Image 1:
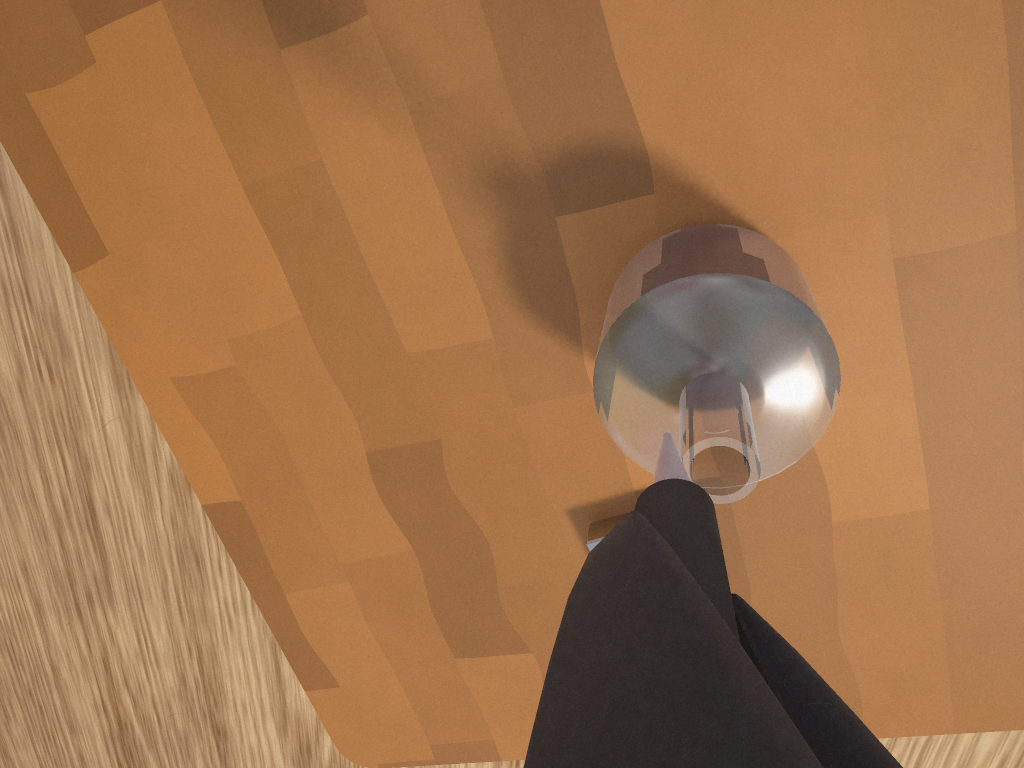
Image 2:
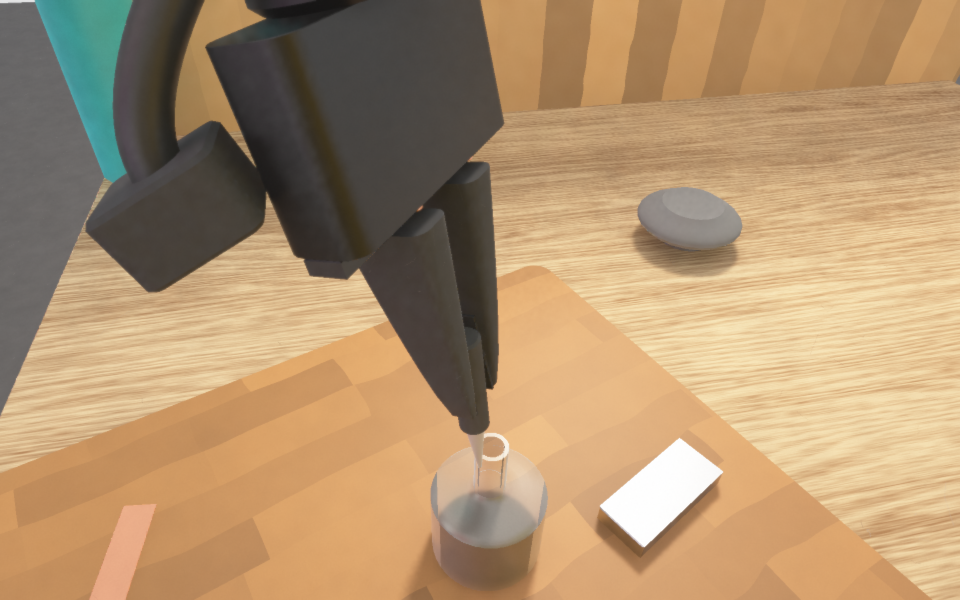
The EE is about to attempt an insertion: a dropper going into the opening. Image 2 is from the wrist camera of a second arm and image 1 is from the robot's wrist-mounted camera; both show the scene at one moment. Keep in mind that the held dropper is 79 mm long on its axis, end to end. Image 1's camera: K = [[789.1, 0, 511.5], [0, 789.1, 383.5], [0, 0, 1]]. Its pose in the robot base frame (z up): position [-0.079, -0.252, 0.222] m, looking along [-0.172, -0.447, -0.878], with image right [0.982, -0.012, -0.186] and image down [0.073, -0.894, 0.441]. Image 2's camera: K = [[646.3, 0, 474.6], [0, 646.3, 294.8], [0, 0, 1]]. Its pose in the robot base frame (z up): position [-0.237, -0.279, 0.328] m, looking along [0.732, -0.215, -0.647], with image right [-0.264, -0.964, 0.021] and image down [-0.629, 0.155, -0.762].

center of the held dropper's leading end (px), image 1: [667, 436]
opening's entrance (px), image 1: [719, 471]
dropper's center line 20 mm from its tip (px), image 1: [671, 484]
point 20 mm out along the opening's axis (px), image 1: [724, 530]
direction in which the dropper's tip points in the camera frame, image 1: [0.14, -0.36, 0.92]
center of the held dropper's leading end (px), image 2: [479, 466]
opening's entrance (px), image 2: [491, 446]
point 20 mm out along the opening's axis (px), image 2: [493, 419]
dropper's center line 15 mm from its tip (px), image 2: [477, 445]
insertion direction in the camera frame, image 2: [-0.02, 0.76, 0.65]
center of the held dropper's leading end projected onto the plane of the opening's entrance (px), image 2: [479, 470]
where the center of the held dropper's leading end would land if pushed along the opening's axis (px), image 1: [667, 428]

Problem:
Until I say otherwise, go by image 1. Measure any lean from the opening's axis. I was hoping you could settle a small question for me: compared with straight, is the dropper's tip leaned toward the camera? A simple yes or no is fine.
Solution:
No

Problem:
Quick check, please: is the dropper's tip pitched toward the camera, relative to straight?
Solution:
No

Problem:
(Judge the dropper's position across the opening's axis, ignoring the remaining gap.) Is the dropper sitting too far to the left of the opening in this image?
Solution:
Yes

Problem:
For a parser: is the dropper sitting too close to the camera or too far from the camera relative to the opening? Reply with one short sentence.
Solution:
It is too close to the camera.

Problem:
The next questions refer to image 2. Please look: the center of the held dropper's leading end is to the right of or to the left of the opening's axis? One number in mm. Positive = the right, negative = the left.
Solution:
-5.0

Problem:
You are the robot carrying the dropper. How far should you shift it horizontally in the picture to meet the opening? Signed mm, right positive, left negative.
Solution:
+5.0 mm

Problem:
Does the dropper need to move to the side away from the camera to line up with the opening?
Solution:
Yes

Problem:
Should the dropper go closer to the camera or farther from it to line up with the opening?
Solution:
Farther
